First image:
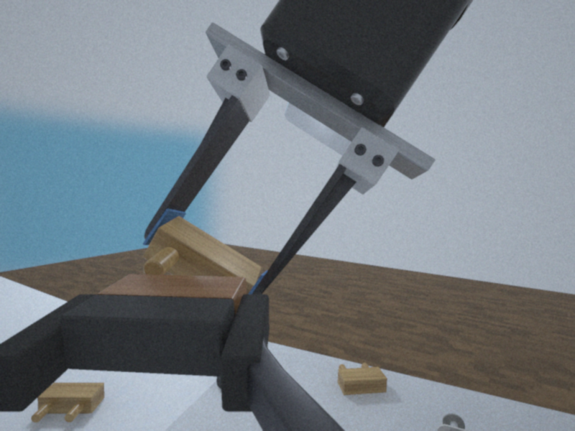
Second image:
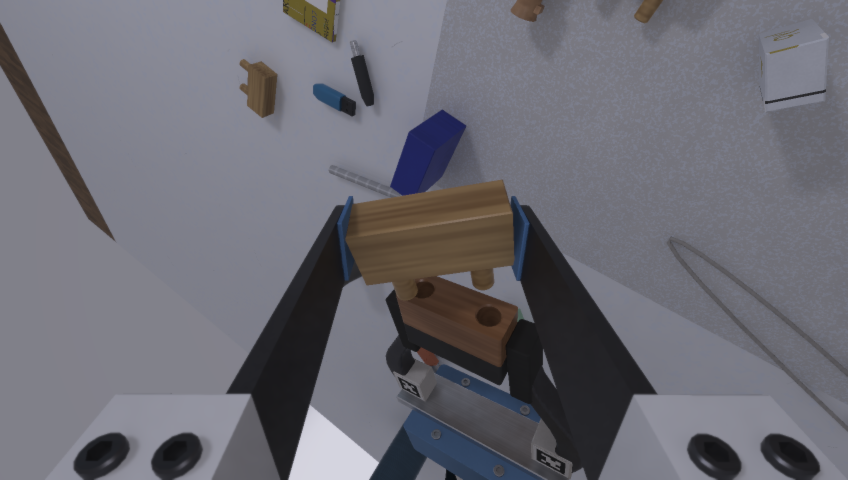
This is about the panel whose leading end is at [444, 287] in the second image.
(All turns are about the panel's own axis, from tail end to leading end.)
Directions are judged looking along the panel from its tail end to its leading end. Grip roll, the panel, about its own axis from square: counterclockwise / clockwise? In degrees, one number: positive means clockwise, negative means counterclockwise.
-1

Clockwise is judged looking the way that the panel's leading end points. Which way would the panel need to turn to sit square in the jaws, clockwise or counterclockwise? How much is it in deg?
1 deg clockwise

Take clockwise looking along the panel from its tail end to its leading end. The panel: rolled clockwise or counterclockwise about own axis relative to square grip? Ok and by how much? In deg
1 deg counterclockwise
